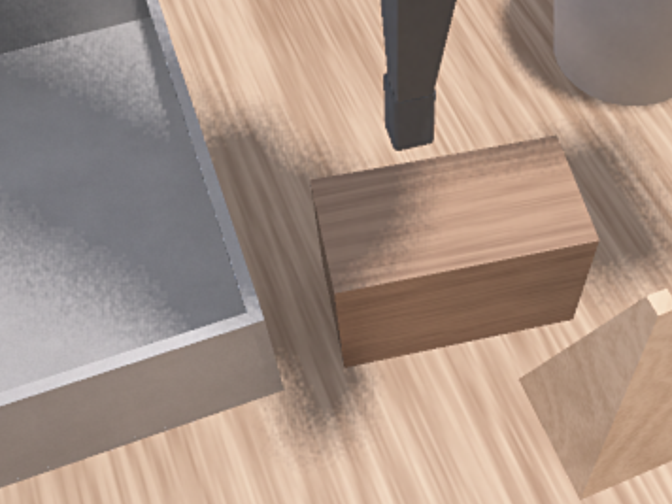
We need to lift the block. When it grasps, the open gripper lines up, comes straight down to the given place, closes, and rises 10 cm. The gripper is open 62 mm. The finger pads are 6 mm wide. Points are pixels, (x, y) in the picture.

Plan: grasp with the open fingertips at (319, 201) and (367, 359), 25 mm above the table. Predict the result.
It's held firmly, and lifts cleanly.
